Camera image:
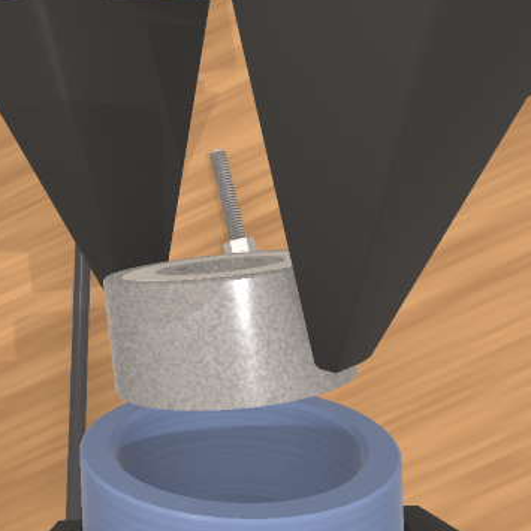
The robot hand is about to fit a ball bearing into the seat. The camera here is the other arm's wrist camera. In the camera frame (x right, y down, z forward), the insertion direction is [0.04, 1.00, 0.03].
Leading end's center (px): (234, 377)
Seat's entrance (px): (236, 440)
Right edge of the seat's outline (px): (361, 443)
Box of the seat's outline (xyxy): [115, 396, 362, 499]
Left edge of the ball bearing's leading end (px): (117, 387)
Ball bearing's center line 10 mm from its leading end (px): (225, 304)
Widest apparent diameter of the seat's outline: 247 px
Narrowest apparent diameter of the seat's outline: 104 px
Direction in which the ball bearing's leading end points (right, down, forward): [0.12, 0.99, -0.09]
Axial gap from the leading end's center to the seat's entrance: 8.3 mm
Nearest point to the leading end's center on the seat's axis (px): (234, 381)
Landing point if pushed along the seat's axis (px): (236, 435)
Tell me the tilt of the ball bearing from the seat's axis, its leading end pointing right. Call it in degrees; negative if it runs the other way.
6
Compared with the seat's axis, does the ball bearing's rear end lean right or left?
Left
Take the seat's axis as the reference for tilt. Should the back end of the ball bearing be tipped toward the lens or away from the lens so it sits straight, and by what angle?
Toward the lens, 7°
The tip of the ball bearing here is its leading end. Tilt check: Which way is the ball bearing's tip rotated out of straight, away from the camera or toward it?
The tip is rotated 7° toward the camera.
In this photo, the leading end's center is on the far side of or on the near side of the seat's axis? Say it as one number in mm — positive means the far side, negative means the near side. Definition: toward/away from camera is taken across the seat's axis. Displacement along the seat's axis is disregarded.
1.6
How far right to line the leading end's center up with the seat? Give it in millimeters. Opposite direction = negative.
-0.1
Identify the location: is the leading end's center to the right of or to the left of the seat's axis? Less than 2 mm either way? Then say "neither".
neither
